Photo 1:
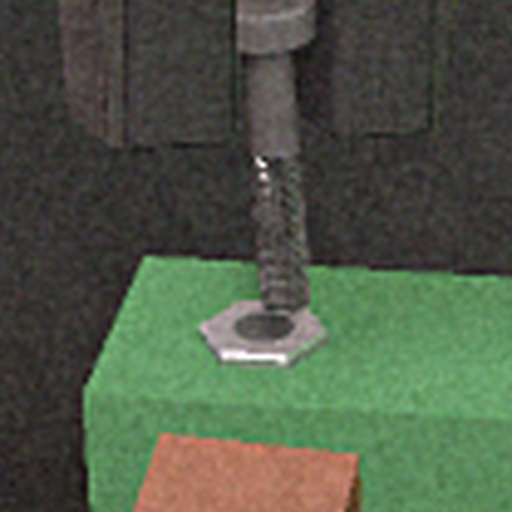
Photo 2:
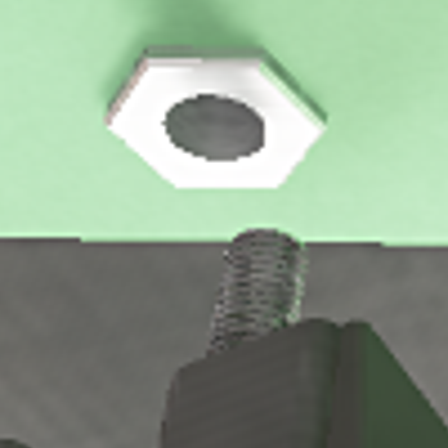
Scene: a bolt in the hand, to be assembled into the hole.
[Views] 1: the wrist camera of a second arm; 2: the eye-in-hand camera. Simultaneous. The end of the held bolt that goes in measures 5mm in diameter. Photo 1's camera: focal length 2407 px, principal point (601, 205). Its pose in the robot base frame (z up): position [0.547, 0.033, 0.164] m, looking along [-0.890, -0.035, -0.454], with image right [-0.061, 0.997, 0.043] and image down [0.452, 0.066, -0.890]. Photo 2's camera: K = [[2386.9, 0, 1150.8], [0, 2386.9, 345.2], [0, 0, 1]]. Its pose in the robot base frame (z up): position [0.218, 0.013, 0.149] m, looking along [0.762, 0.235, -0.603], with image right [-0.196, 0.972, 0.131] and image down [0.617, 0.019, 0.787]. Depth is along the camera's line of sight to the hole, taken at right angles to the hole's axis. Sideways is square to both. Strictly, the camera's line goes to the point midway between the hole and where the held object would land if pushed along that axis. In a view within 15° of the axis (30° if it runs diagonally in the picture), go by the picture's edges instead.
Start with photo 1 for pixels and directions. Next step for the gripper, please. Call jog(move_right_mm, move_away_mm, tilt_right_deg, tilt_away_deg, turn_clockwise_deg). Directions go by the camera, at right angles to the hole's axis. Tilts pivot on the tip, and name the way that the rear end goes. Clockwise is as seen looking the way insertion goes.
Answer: jog(-2.2, 5.6, 3, -1, 0)

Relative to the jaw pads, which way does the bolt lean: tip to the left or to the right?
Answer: Right
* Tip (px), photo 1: (285, 305)
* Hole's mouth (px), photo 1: (263, 326)
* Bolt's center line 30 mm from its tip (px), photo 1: (265, 24)
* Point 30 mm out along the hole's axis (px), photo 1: (257, 57)
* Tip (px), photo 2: (268, 251)
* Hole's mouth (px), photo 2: (215, 128)
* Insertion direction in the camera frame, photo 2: [-0.13, -0.79, 0.60]
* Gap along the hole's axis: 5.7 mm
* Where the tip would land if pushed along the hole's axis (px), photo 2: (276, 184)
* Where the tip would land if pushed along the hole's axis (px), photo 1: (286, 354)
